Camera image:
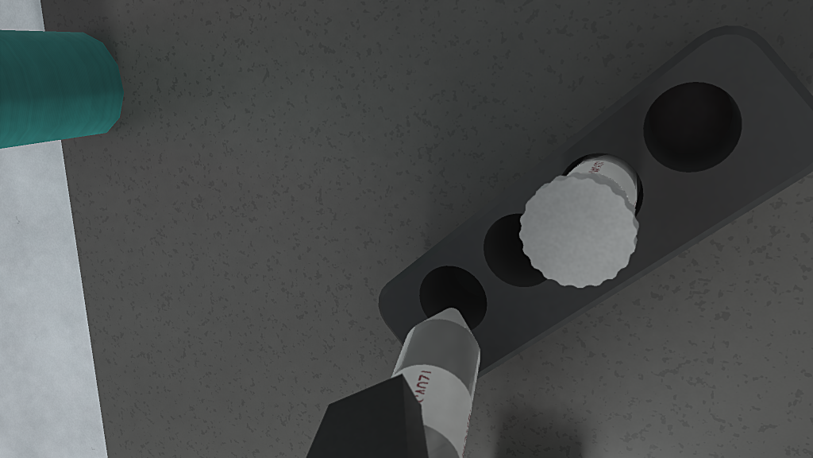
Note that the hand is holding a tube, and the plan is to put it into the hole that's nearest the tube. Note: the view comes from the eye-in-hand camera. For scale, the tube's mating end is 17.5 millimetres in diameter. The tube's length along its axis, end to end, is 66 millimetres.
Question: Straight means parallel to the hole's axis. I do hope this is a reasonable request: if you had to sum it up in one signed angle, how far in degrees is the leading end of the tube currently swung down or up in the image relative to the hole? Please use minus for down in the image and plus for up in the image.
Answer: +8.2°
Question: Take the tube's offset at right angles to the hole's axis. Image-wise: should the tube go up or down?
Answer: Down
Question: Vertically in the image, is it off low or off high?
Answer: High
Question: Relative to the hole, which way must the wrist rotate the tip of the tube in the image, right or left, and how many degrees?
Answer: Right, 10.9 degrees
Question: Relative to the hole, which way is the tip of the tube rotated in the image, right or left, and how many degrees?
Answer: Left, 10.9 degrees
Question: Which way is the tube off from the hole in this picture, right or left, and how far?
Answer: Right, 6.2 mm
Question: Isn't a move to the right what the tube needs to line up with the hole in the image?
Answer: No
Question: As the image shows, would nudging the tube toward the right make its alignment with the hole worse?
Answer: Yes
